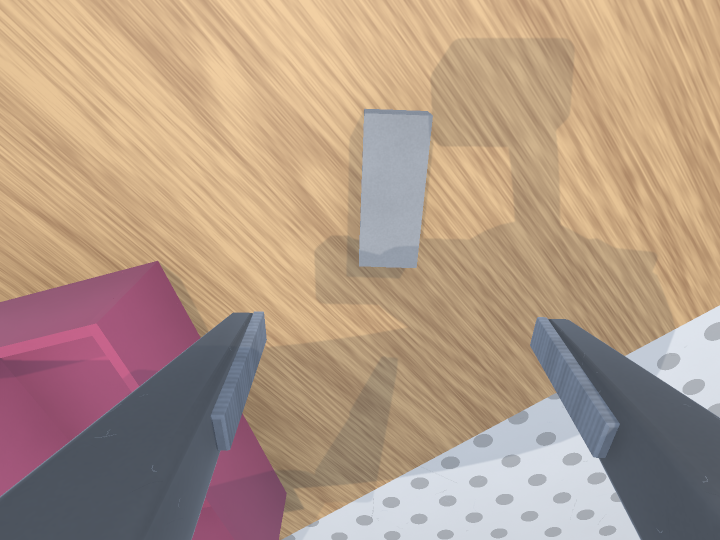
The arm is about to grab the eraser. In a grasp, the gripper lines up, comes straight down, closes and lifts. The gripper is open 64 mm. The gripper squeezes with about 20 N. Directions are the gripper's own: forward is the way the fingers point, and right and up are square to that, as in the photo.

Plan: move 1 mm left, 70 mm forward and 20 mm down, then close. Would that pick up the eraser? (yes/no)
no
